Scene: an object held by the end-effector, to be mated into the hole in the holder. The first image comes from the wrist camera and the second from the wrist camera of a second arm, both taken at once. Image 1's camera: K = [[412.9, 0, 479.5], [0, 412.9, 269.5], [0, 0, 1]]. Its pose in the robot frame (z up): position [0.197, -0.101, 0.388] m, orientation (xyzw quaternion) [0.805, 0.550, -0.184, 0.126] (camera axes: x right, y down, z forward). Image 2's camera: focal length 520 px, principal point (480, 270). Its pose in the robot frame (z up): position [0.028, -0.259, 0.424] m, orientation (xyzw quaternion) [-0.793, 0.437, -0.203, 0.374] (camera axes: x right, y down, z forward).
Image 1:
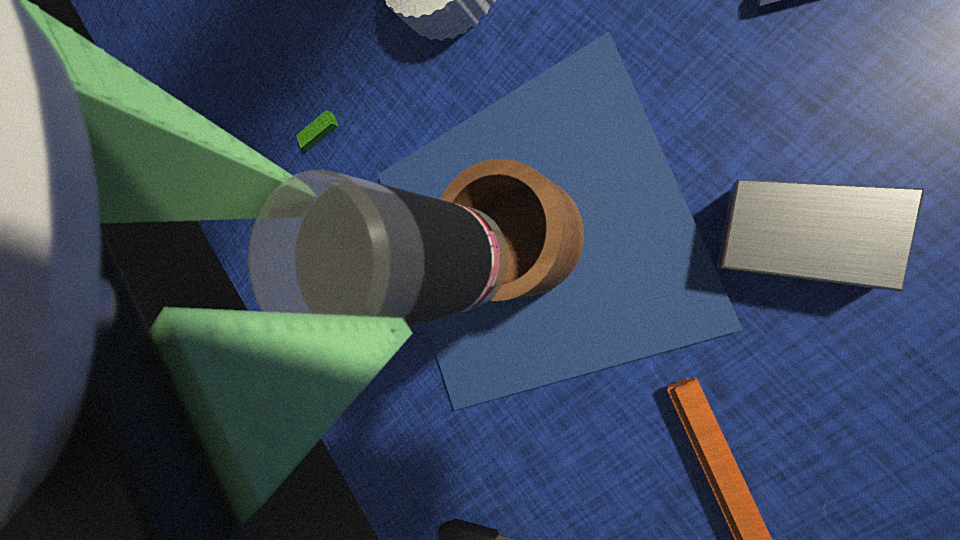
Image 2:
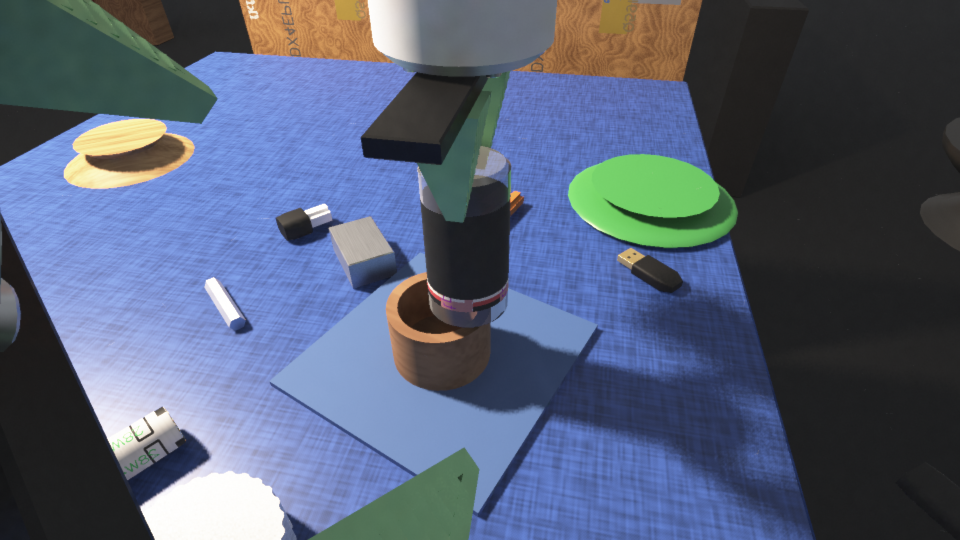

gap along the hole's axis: 2 mm
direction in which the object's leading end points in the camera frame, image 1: [0.38, -0.03, 0.92]
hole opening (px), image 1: (492, 230)
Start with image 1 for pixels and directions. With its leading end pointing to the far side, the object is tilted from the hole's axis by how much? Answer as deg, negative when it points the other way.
3
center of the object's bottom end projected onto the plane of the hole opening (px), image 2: (468, 308)
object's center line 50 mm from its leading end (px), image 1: (370, 260)
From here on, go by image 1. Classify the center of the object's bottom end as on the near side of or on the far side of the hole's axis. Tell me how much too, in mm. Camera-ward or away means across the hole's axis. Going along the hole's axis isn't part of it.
far side, 9 mm
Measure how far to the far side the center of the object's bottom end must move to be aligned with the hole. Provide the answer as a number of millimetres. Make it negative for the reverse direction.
-9
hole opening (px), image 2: (438, 303)
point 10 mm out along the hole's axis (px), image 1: (479, 227)
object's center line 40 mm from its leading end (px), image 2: (466, 228)
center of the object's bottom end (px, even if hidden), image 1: (461, 258)
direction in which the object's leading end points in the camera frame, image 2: [0.01, 0.81, 0.59]
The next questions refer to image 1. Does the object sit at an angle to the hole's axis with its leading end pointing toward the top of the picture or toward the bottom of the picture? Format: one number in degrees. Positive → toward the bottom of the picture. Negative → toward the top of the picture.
-1
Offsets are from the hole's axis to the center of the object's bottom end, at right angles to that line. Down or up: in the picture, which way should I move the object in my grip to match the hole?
up
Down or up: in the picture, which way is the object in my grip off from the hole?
down
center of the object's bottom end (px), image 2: (468, 304)
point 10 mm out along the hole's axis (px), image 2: (437, 287)
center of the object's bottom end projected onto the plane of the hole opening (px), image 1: (465, 258)
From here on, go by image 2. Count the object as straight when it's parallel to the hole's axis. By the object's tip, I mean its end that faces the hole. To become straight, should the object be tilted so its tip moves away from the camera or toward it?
It should be tilted so its tip moves away from the camera.
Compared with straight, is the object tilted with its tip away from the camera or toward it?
It's tilted with its tip toward the camera.
